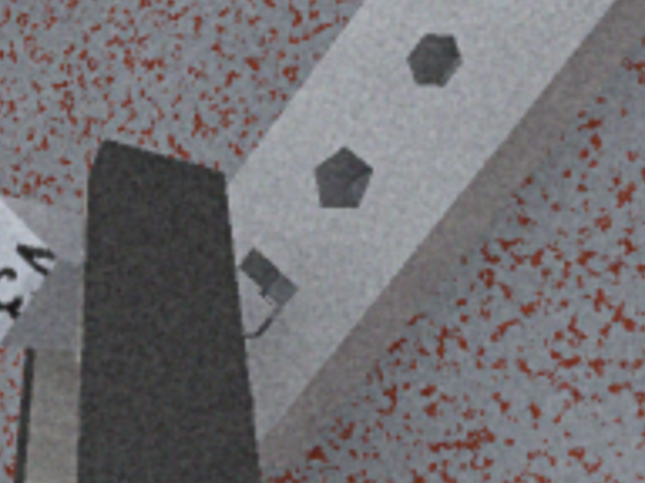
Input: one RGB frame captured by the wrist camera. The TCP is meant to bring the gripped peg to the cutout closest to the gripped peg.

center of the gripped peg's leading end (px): (240, 308)
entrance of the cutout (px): (255, 292)
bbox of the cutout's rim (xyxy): [214, 246, 297, 339]
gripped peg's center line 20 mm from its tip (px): (152, 293)
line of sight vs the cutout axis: 28°
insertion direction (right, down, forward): [0.56, 0.12, 0.82]
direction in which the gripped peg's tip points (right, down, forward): [0.56, 0.12, 0.82]
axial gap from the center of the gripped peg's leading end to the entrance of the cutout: 2 mm
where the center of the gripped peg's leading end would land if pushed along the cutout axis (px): (249, 309)
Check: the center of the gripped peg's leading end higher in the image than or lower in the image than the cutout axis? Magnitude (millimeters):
lower, 2 mm
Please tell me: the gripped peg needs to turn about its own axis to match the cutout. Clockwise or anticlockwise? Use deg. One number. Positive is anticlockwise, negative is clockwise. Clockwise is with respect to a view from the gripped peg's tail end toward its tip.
0
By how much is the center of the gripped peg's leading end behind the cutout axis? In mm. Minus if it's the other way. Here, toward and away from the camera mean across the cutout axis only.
0
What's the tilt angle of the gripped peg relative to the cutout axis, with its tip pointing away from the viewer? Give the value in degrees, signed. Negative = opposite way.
0
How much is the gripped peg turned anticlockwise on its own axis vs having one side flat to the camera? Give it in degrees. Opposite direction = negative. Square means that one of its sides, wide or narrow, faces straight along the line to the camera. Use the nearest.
-32
